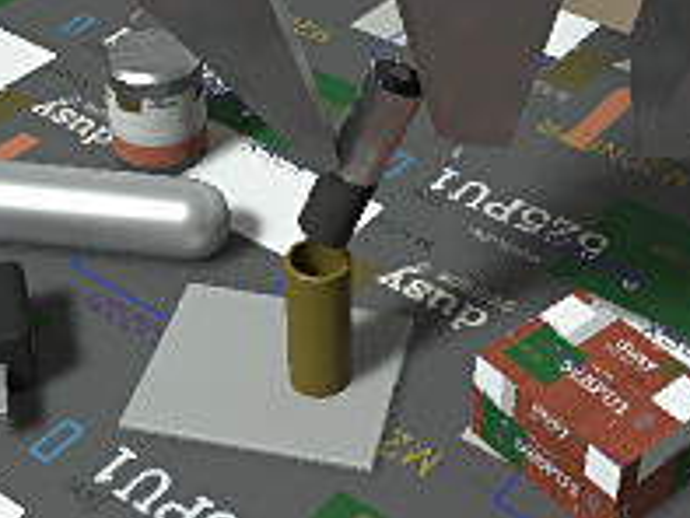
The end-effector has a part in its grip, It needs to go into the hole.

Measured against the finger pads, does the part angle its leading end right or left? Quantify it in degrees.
left, 36°

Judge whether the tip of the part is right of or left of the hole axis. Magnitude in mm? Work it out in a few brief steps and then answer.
Leading end at (323, 228), hole at (318, 257)
Gap along the axis ≈ 9.9 mm
Pushed straight in, it lands at (324, 258)
Its miss has a component of 5.8 px right
Scale that way ≈ 3.93 px/mm
Offset = 5.8 / 3.93 = 1.5 mm
Final answer: right, 1.5 mm

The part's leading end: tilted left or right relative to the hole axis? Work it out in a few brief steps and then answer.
Leading end at (323, 228)
50 mm back along its center line: (399, 77)
If it were straight, that would be at (321, 59)
The difference has a component of 77.5 px right
At about 4.35 px/mm, that's 77.5 / 4.35 = 17.8 mm
Its tail end leans asin(17.8 / 50) = 21° that way, so its leading end points left
Final answer: left

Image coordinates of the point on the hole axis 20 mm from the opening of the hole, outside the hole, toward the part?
(317, 195)

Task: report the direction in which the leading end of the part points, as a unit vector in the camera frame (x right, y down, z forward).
[-0.38, 0.73, 0.56]

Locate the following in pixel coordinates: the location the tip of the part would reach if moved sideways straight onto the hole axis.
(317, 227)
